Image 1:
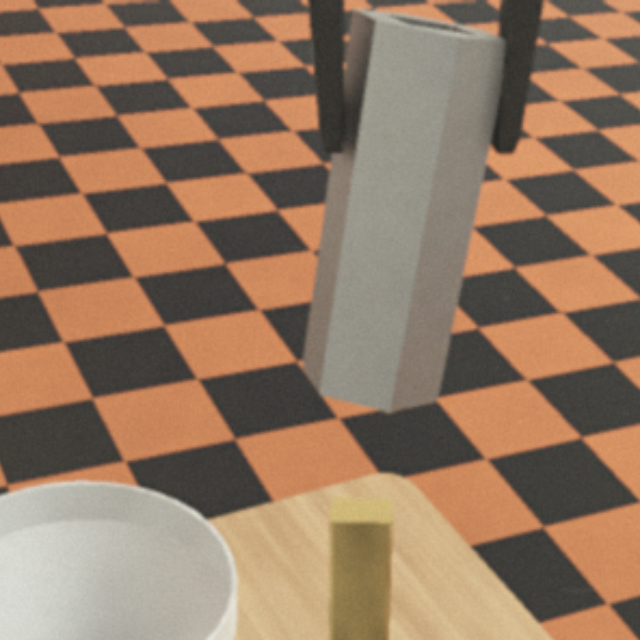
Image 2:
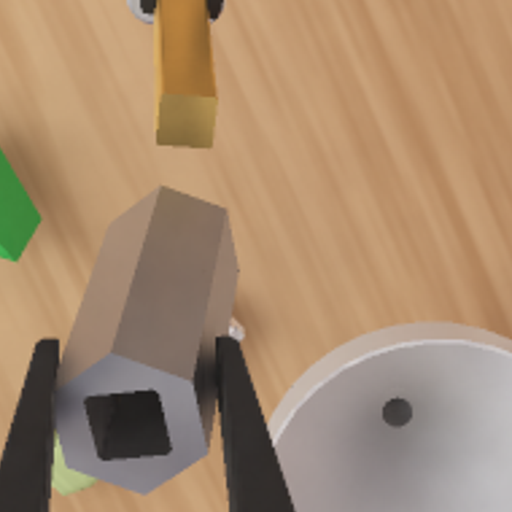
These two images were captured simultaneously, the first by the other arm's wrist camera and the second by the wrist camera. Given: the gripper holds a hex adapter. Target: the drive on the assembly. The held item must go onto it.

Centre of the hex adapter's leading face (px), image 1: [368, 386]
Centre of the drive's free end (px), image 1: [361, 510]
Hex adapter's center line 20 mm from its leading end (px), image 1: [402, 190]
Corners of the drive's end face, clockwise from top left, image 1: [331, 497], [392, 498], [393, 522], [329, 521]
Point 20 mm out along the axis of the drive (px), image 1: [365, 312]
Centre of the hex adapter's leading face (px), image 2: [174, 245]
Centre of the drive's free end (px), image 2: [186, 121]
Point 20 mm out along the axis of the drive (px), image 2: [192, 210]
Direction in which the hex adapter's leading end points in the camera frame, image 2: [0.11, -0.42, 0.90]
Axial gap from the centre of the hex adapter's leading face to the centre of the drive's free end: 10 mm
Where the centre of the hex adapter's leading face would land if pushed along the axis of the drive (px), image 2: [172, 201]
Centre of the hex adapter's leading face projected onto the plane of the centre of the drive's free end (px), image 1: [366, 474]
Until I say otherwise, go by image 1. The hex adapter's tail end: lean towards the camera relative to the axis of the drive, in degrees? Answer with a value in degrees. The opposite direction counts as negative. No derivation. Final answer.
+3
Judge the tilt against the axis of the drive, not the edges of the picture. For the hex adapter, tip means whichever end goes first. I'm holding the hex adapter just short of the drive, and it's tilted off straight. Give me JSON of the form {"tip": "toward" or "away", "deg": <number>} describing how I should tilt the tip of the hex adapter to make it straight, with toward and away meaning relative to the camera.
{"tip": "toward", "deg": 3}
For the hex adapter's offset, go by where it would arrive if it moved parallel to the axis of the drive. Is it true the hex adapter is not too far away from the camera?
No
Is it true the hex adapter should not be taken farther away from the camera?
Yes
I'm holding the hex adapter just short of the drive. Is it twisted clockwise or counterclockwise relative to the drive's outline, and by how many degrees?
Counterclockwise, 17 degrees.
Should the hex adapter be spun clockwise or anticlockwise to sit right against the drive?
clockwise
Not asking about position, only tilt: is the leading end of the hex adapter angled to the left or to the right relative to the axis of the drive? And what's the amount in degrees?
Left, 8 degrees
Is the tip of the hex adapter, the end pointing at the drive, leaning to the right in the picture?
No
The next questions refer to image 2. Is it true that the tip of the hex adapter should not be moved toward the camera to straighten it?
No
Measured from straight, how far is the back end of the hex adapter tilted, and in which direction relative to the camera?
4°, toward the camera
